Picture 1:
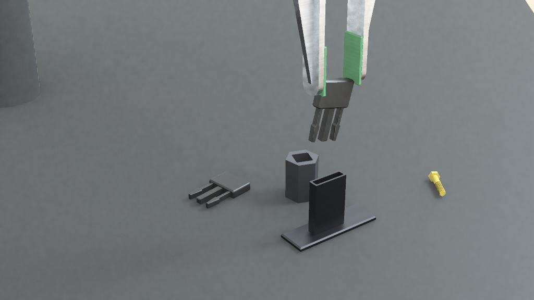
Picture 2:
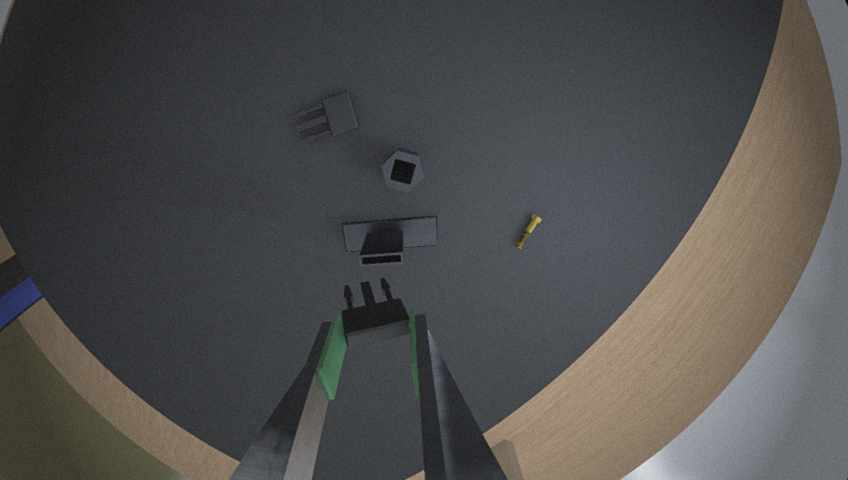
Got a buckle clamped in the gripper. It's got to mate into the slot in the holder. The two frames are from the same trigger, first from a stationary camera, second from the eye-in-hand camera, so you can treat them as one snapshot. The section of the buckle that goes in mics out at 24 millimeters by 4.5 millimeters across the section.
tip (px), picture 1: (322, 140)
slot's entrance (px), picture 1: (328, 178)
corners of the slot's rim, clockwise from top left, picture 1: (312, 181), (339, 171), (343, 174), (316, 184)
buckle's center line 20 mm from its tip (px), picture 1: (328, 112)
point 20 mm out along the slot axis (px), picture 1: (329, 152)
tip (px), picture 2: (365, 285)
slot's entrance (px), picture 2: (381, 259)
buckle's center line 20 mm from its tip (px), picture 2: (370, 305)
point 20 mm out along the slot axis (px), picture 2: (378, 274)
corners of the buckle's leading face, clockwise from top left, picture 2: (344, 285), (384, 277), (385, 284), (345, 292)
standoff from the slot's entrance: 31 mm
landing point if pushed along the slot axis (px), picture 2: (371, 260)
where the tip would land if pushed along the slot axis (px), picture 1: (320, 180)
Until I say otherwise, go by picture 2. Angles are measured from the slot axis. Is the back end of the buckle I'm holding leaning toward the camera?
Yes.
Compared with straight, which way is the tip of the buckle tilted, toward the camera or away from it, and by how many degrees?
Away from the camera, 4°
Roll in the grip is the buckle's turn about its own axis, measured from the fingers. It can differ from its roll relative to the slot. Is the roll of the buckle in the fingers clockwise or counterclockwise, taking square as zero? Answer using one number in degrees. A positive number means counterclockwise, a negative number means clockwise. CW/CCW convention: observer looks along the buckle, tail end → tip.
0
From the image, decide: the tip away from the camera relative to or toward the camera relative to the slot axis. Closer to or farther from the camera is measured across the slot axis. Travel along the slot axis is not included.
away
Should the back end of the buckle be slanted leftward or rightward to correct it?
It should be slanted leftward.
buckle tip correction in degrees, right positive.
14
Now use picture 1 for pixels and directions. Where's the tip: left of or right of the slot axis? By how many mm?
left, 5 mm
